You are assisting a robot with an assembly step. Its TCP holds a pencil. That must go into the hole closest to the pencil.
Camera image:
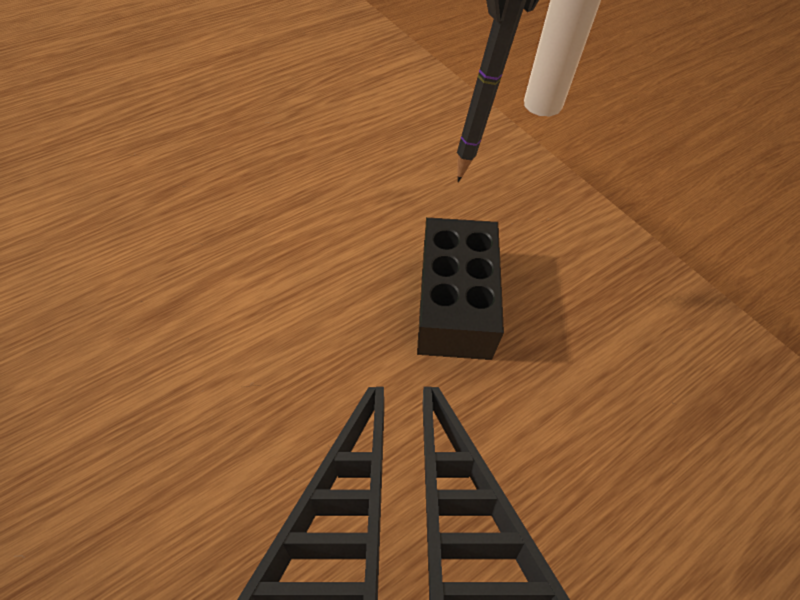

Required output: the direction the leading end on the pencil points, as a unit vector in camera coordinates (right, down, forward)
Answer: [-0.14, 0.57, 0.81]

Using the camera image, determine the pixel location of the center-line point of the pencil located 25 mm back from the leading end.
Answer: (469, 142)

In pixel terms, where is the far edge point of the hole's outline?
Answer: (446, 255)

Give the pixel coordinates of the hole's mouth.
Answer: (445, 265)

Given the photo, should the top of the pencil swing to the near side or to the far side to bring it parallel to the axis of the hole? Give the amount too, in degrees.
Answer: near side, 5 degrees

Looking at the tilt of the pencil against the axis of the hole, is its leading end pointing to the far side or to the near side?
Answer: near side

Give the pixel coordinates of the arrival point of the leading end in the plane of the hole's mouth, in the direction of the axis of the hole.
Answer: (445, 265)

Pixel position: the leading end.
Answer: (458, 181)

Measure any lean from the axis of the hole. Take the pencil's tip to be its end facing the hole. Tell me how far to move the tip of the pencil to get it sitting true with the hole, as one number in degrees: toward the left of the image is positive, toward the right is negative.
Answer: -6°
